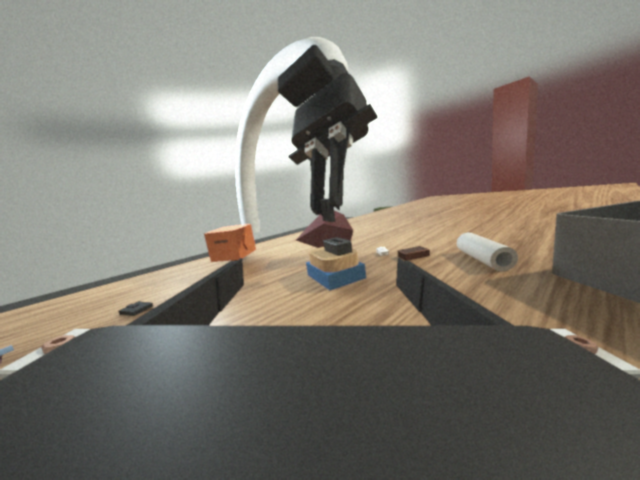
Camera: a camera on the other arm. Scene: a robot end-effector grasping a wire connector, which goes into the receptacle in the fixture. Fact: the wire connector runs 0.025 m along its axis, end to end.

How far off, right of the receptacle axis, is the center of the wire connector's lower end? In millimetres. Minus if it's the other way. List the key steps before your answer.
Lower end at (328,221), receptacle at (336,240)
Gap along the axis ≈ 22.6 mm
Pushed straight in, it lands at (331,240)
Its miss has a component of 5.1 px left
Scale that way ≈ 0.87 px/mm
Offset = 5.1 / 0.87 = 5.9 mm
=> -5.9

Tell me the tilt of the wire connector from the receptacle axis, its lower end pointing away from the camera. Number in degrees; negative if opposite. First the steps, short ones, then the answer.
If it were straight, the wire connector would be seen about 82° from end-on
It's seen about 80° from end-on
Its tail end leans 82 - 80 = 2° toward the camera, so its lower end points away from the camera
=> 2

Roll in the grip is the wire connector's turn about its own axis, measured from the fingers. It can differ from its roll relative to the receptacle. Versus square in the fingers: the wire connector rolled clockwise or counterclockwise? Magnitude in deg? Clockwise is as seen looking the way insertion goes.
clockwise, 31 deg
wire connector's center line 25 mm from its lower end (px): (326,199)
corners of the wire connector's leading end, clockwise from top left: (322,220), (326,220), (335,221), (331,222)
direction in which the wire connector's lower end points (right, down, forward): [0.12, 0.96, 0.24]
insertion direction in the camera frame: [0.14, 0.97, 0.21]
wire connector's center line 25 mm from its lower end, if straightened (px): (326,199)
